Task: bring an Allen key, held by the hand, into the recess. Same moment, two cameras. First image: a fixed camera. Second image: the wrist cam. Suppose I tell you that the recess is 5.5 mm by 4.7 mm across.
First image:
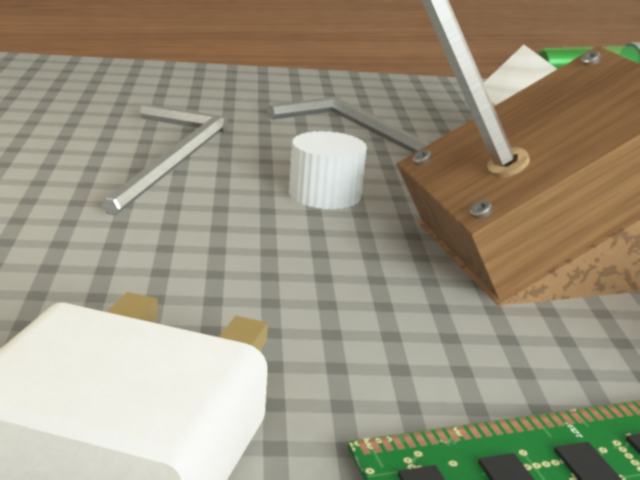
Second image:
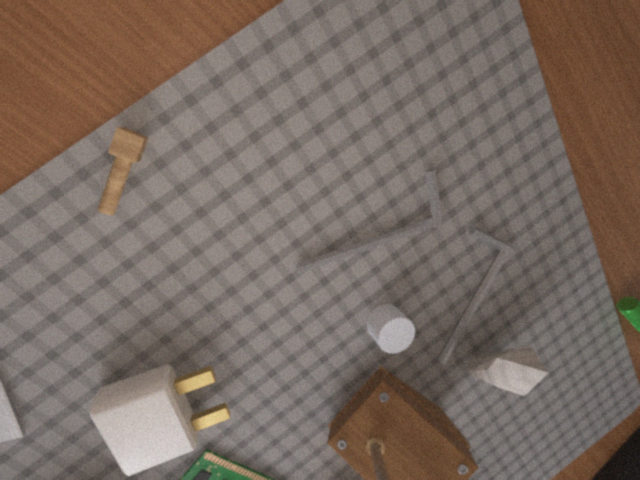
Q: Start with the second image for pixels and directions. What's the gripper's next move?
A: Tilt the Allen key's back end 5° to the left and 5° further from the camera, pivoting on its leading end. Shift the Allen key 1 mm to the right. Then slide it straight in.
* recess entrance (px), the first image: (507, 160)
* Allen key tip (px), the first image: (504, 160)
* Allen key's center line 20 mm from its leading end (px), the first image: (470, 83)
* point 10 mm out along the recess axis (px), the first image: (493, 123)
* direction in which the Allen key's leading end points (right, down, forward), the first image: [0.44, 0.80, 0.40]
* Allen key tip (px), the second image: (374, 447)
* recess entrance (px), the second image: (375, 447)
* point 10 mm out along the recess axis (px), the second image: (376, 459)
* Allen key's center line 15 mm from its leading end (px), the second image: (378, 461)
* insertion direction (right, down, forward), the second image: [0.12, 0.05, 0.99]
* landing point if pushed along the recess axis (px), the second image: (374, 446)
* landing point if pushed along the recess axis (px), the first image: (504, 161)
